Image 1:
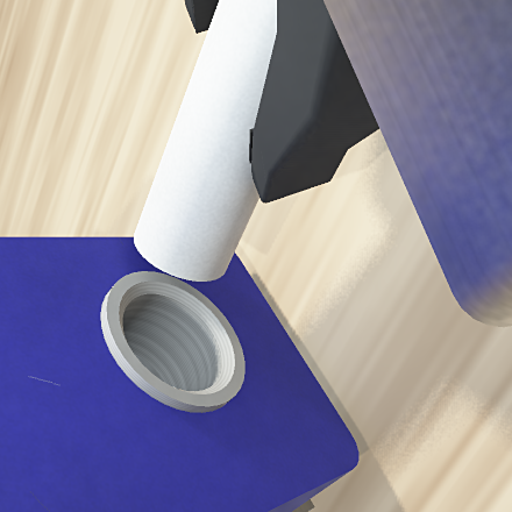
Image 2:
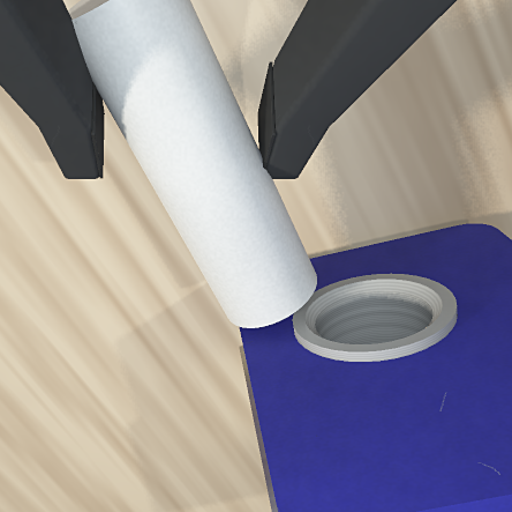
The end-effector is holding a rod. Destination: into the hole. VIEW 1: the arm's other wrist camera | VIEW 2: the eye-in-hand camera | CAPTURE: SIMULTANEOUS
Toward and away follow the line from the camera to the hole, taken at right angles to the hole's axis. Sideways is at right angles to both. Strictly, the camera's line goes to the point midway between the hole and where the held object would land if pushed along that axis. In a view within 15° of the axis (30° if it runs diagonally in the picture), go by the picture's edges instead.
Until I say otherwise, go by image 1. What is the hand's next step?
Swing the rod's rear end 16 degrees to the right, pivoting on its leading end. Move the rod 12 mm to the right and 19 mm toward the viewer. Then push it straight in.
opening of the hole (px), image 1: [179, 335]
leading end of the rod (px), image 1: [181, 250]
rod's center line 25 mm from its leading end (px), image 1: [222, 151]
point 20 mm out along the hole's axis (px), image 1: [238, 273]
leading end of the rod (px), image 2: [270, 294]
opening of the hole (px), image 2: [371, 309]
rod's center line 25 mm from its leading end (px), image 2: [223, 202]
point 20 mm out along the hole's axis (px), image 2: [361, 219]
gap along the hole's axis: 3 mm
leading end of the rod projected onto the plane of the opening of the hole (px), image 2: [272, 306]
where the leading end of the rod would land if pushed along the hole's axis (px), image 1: [173, 259]
